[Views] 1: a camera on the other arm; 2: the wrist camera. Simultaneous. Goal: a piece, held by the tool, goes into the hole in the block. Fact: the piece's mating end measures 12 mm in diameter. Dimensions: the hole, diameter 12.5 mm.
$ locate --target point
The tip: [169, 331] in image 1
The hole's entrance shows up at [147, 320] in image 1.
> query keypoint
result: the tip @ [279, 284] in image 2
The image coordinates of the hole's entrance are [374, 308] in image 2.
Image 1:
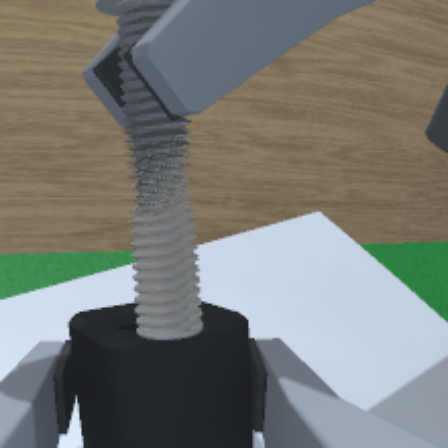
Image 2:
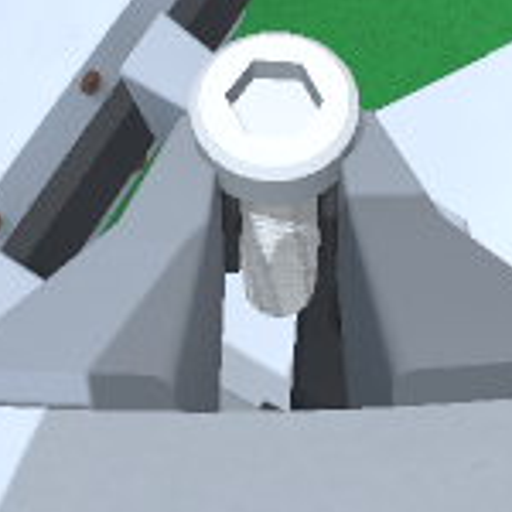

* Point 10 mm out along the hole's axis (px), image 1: [143, 271]
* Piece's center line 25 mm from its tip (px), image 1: [160, 187]
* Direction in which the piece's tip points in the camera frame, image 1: [0.06, 0.99, 0.11]
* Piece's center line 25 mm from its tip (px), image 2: [277, 231]
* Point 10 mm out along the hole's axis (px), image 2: [379, 290]
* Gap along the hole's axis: 0.0014 m
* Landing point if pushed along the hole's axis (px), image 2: [279, 287]
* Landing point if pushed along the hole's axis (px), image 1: [170, 339]
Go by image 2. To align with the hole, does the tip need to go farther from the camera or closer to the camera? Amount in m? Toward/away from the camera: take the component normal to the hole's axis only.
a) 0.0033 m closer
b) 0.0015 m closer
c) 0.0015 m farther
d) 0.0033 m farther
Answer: b
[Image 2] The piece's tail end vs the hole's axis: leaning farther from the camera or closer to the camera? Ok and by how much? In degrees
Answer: 1° closer
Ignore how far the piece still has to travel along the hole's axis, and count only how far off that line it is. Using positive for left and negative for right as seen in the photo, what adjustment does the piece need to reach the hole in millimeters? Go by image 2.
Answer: -16.1 mm
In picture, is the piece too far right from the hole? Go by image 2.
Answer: No
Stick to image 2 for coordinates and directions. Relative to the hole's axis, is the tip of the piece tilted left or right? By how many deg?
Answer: 0°
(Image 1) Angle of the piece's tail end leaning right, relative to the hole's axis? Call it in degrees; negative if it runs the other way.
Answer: 1
